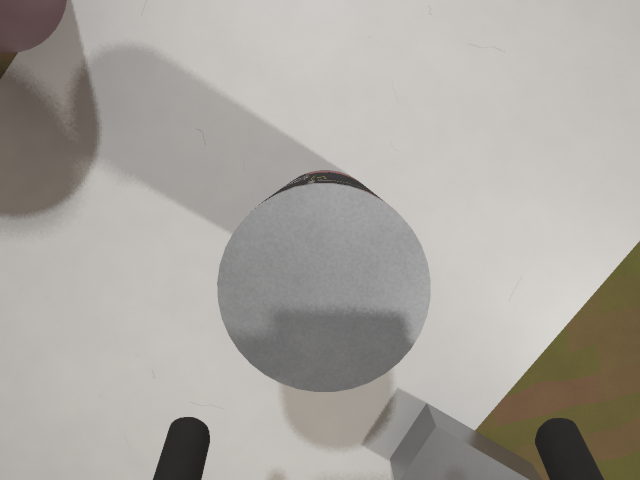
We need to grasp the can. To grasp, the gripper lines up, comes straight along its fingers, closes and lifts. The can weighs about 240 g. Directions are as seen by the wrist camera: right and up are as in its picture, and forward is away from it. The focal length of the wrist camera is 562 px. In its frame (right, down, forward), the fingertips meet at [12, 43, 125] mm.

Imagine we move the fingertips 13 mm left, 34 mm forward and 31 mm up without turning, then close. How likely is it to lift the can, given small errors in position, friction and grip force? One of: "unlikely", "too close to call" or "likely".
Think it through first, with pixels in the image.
Open fingertips: [189, 279] and [442, 279]
Their height above the table: 113 mm
Way in: clear.
The fingers overlap it by 24 mm from their tips.
Width at the pads: 52 mm
Once gripped, the pads press on it head-on.
Weight: about 240 g
Center of mass: [324, 247]
The pads can hold that.
Answer: likely

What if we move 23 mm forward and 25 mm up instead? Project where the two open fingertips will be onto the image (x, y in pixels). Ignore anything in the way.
[227, 306] and [500, 306]

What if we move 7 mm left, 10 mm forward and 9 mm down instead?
[188, 454] and [486, 455]

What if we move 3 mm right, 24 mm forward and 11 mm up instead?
[240, 358] and [511, 359]

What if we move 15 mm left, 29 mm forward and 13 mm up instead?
[175, 346] and [437, 347]

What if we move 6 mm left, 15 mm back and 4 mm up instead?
[165, 433] and [530, 434]

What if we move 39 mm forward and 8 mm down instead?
[236, 411] and [482, 412]
